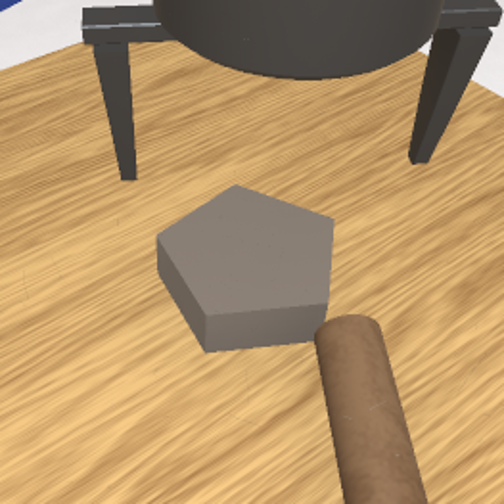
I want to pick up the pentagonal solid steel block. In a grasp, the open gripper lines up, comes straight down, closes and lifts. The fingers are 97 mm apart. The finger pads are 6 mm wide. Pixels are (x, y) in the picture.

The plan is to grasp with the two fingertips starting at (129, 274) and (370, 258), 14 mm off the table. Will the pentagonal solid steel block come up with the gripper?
Yes.
